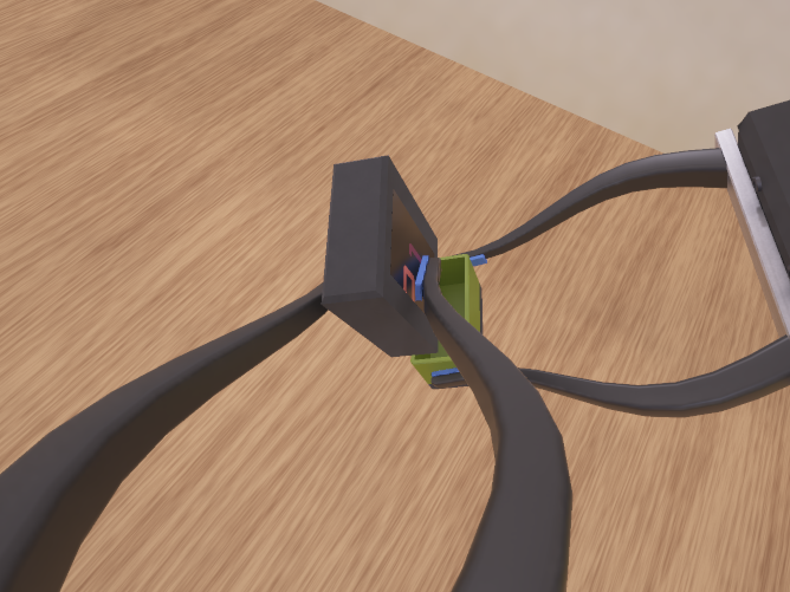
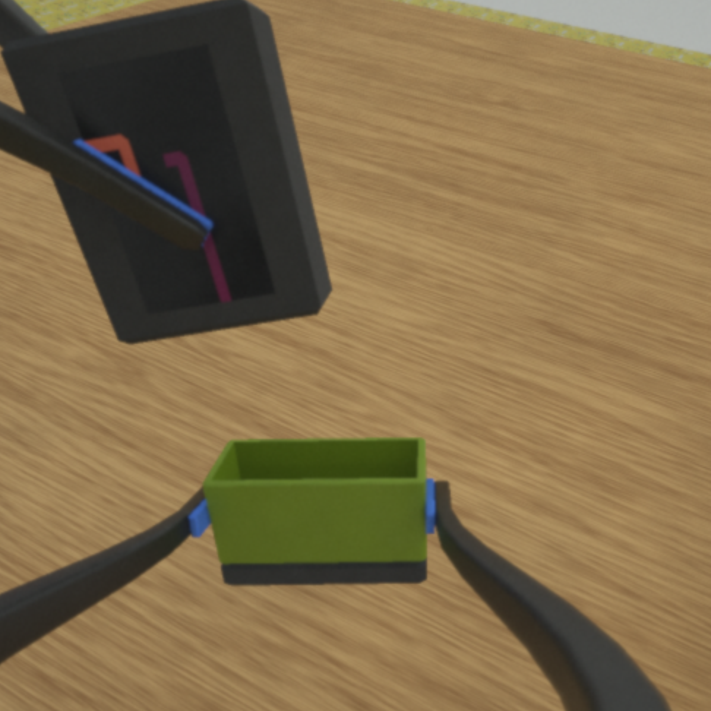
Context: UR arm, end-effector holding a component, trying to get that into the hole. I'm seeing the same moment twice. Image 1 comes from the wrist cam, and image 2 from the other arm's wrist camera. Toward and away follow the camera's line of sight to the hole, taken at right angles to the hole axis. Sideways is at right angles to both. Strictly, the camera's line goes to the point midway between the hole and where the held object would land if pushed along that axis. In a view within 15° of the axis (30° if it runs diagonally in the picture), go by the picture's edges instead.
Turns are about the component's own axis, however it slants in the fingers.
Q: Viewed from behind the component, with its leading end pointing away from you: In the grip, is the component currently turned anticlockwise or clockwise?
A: anticlockwise
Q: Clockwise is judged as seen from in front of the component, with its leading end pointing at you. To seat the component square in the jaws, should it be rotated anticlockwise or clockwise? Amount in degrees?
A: anticlockwise, 2°
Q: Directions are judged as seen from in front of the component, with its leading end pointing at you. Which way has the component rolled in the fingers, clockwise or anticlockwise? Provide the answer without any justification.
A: clockwise
